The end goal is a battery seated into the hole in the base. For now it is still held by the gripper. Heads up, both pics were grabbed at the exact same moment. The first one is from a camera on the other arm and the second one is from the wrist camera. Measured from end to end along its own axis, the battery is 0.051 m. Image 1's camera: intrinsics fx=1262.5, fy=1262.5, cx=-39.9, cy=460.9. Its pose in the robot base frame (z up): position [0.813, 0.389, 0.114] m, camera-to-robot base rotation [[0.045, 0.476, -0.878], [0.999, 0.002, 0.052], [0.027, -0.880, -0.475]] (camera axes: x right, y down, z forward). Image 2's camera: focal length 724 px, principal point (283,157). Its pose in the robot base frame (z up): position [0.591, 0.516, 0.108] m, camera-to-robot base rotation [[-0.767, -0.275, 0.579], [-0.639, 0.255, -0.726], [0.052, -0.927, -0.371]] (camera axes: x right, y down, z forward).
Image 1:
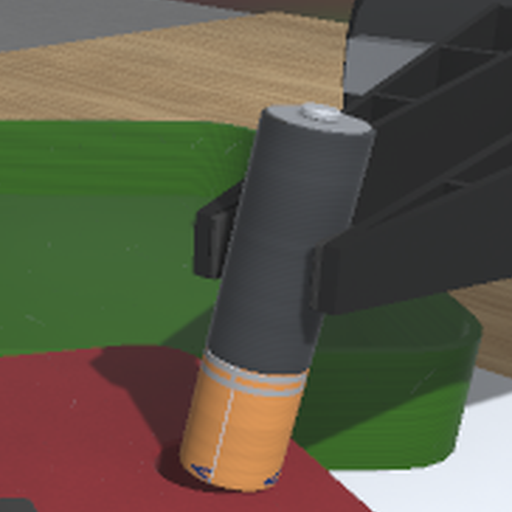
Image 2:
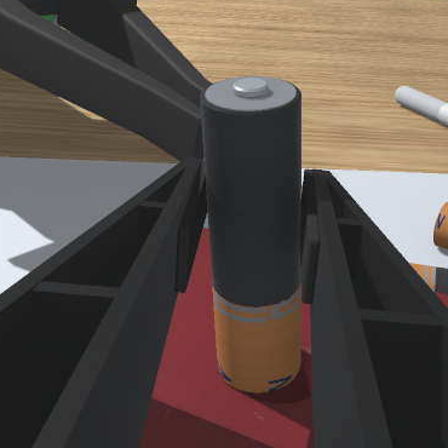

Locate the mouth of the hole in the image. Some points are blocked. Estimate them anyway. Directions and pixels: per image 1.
(209,463)
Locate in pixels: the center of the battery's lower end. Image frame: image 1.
(228,468)
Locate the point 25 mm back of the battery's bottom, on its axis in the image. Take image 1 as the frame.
(270,304)
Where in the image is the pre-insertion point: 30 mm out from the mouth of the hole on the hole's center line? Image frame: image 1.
(236,267)
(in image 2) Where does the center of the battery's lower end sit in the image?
(259,363)
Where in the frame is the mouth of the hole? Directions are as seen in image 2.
(278,369)
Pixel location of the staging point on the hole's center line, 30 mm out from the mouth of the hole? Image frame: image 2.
(288,212)
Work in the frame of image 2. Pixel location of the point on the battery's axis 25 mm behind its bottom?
(255,241)
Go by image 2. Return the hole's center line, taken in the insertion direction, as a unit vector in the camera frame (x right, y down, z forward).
[-0.05, 0.93, 0.37]
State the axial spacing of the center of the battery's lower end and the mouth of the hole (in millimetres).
0.8 mm
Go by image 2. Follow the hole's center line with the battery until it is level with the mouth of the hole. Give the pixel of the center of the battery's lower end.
(259,367)
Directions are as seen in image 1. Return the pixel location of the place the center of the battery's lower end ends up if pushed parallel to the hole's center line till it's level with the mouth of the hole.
(227,473)
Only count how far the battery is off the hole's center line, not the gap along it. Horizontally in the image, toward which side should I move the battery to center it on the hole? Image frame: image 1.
The left.
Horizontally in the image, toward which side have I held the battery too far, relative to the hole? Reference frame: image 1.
The right.
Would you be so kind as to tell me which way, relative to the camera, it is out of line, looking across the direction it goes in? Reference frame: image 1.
Toward the camera
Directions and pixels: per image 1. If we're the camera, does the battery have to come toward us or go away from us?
away from us
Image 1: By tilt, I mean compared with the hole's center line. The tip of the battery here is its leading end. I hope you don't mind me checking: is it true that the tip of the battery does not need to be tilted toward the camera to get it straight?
Yes
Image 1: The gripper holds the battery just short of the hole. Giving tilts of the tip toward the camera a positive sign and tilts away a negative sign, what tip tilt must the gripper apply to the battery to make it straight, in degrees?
-2°
